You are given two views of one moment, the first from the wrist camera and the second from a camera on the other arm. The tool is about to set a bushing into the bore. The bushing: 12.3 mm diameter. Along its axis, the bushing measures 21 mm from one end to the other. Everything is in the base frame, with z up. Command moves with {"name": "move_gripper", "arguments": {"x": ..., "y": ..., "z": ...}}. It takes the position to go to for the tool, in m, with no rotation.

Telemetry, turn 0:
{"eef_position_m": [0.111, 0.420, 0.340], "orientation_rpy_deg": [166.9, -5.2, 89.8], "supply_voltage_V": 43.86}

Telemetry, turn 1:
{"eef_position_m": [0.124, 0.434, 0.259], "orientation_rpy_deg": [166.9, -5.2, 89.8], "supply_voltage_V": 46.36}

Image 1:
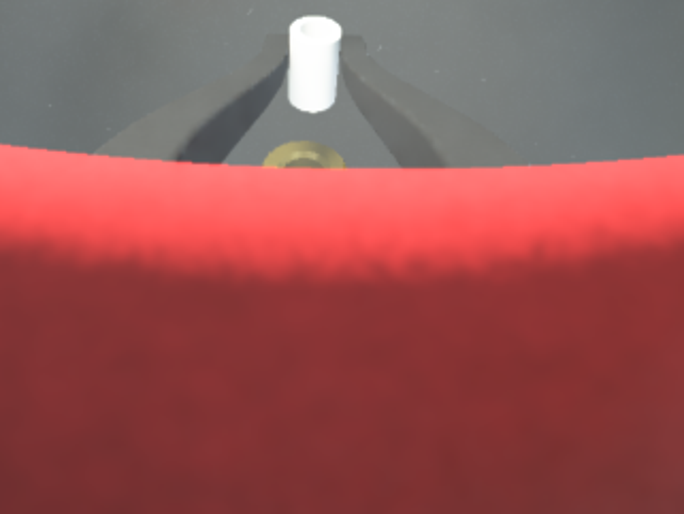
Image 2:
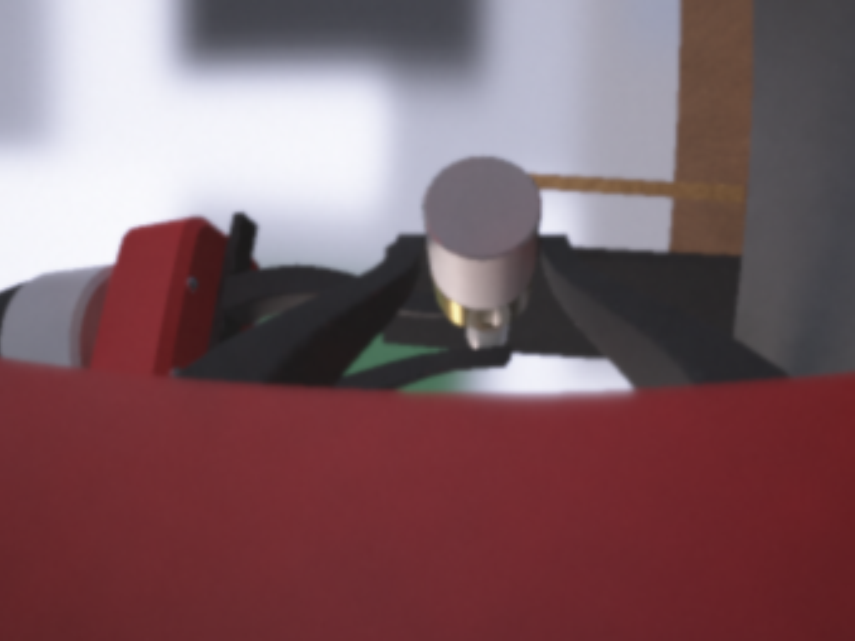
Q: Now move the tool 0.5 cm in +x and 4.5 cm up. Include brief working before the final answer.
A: Now at [0.124, 0.434, 0.259]
Move by [0.005, 0.000, 0.045]
x: 0.124 + 0.005 = 0.129
y: 0.434 + 0.000 = 0.434
z: 0.259 + 0.045 = 0.304
Final answer: {"name": "move_gripper", "arguments": {"x": 0.129, "y": 0.434, "z": 0.304}}
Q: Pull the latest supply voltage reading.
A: 46.36 V
